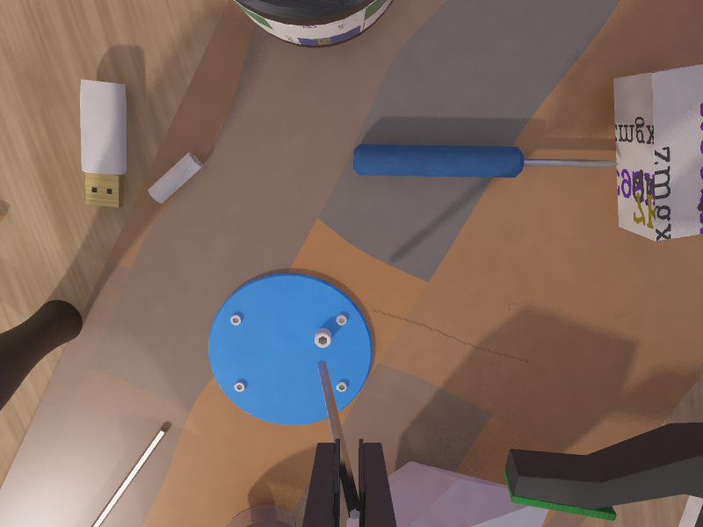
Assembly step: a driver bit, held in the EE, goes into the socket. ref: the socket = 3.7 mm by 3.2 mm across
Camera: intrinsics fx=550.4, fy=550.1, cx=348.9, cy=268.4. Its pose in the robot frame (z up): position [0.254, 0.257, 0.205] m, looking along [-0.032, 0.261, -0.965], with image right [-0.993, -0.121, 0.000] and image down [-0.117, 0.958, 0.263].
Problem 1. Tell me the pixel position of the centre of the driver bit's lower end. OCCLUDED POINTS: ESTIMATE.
[321, 363]
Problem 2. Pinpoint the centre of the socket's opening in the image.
[322, 340]
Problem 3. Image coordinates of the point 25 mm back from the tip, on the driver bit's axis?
[331, 406]
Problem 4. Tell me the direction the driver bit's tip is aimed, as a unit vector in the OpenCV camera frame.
[-0.16, -0.36, 0.92]
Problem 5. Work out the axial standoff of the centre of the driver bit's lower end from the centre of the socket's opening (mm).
20
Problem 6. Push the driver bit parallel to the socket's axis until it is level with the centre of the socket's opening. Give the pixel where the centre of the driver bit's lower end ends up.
[324, 341]
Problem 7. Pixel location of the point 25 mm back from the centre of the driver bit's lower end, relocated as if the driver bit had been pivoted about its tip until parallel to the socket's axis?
[317, 399]
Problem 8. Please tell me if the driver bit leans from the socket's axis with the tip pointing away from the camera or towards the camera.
Towards
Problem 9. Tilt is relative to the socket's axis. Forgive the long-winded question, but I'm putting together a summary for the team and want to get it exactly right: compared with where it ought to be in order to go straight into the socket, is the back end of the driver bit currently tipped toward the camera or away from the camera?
Away
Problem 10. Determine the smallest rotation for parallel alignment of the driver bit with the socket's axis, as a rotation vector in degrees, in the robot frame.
[5, 10, 0]
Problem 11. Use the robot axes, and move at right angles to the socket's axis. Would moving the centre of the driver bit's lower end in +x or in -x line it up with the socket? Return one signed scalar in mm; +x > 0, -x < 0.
1
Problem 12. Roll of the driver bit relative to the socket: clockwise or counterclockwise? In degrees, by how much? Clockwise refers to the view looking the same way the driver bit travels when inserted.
Unclear from this view: somewhere between 18 degrees clockwise and 11 degrees counterclockwise. A closer look or another angle would help.
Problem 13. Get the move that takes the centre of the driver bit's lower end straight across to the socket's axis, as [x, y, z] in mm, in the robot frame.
[0.5, -0.2, 0.0]
